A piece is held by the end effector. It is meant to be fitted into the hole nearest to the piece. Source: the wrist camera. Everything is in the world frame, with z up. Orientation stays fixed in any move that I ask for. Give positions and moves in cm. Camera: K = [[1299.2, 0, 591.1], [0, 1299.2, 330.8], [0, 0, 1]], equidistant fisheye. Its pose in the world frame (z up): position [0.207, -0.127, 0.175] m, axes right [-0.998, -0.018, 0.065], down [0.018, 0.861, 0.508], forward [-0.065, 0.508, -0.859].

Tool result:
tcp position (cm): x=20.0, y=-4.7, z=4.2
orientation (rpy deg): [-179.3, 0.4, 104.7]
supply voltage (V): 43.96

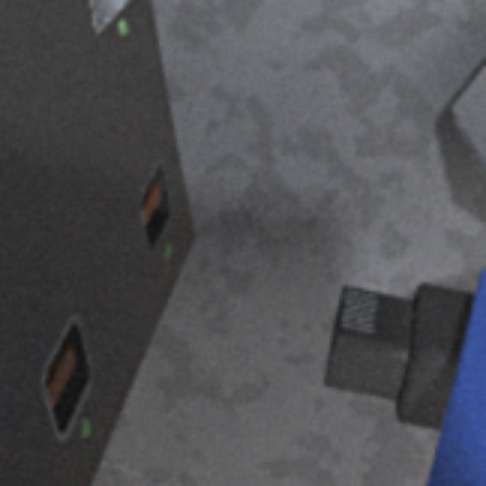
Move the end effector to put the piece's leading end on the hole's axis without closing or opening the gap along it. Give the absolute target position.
x=20.0, y=-5.1, z=5.3
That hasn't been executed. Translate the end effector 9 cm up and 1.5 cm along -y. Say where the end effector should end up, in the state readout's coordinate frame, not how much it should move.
x=20.0, y=-6.2, z=13.2
